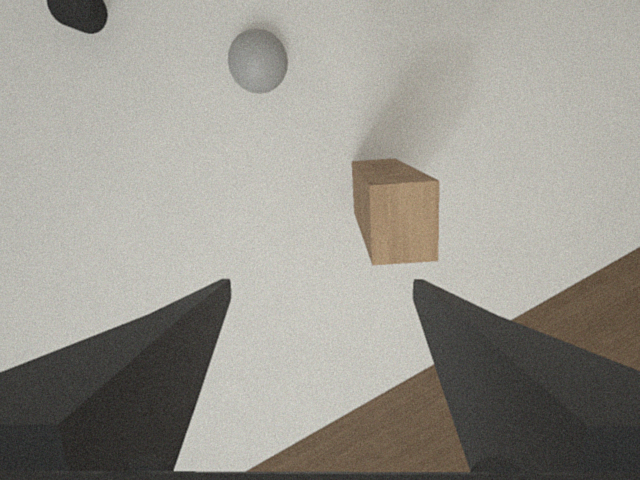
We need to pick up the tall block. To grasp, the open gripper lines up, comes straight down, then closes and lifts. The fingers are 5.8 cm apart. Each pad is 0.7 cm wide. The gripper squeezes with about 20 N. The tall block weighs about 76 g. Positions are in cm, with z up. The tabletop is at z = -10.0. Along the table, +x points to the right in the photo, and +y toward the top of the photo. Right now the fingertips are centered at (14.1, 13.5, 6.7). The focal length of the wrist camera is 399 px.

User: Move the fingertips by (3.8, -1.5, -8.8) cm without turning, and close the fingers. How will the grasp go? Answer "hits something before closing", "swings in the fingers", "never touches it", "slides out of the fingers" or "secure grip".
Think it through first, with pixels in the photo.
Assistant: Open fingertips: (339, 248) and (446, 248)
Their height above the table: 7.9 cm
Way in: clear.
The fingers overlap it by 3.1 cm from their tips.
Width at the pads: 3.0 cm
Once gripped, the pads press on it head-on.
Weight: about 76 g
Center of mass: (385, 200), 1.9 cm horizontally from the middle of where it's gripped
The pads can hold that.
Answer: secure grip

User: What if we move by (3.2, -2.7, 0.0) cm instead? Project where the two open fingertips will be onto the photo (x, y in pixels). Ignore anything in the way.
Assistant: (331, 361) and (503, 362)

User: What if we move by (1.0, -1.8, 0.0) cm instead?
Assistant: (264, 339) and (439, 339)

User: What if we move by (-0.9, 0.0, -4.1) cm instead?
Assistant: (232, 248) and (370, 248)

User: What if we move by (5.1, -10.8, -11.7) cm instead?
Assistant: (354, 366) and (440, 366)

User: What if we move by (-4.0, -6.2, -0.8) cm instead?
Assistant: (142, 429) and (293, 430)

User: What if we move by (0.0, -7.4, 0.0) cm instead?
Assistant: (243, 471) and (399, 471)

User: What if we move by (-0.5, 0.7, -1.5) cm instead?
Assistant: (226, 252) and (392, 252)

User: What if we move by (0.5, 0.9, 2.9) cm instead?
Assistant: (221, 301) and (459, 301)
